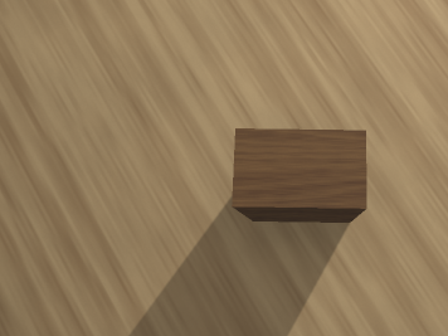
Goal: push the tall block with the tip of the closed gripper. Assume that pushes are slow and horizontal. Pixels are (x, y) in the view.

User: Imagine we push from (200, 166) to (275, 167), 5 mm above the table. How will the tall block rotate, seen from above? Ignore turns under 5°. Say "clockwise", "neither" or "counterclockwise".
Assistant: clockwise
